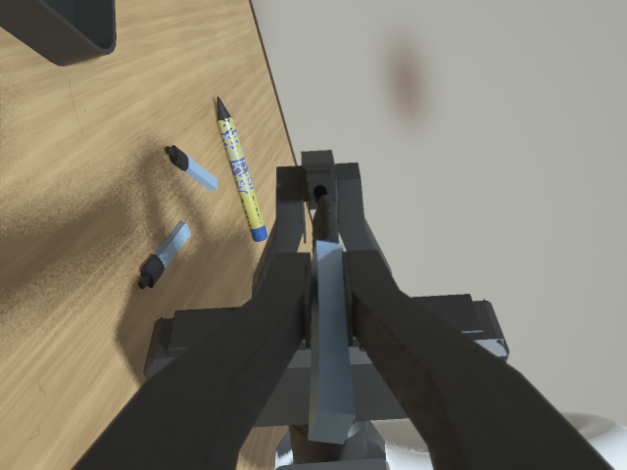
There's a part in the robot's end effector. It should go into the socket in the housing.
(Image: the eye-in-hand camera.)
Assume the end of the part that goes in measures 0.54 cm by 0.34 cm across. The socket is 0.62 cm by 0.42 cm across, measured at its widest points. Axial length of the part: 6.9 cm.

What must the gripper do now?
Swing the part's tail end 3 degrees right and 13 degrees towards the camera, pivoting on its tip. Twist it 14 degrees counterclockwise, as seen from its tail end. Move the part 1 mm left and 1 mm away from the camera. Then push it straight in.
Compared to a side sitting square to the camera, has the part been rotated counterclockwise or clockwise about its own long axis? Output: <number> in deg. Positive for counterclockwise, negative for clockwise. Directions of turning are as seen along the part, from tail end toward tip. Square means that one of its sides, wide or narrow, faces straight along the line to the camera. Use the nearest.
-14
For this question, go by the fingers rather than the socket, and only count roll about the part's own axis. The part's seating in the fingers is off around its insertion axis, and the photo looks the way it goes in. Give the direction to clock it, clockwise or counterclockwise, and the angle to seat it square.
counterclockwise, 14°
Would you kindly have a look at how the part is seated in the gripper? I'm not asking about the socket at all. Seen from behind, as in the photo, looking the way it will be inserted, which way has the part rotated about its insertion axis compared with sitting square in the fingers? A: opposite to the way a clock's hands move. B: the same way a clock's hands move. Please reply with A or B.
B
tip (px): [324, 201]
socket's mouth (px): [320, 195]
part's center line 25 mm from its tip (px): [326, 260]
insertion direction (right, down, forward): [-0.03, -0.42, 0.91]
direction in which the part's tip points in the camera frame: [0.00, -0.62, 0.79]
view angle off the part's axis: 35 degrees
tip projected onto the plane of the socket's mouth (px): [322, 192]
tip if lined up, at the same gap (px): [321, 204]
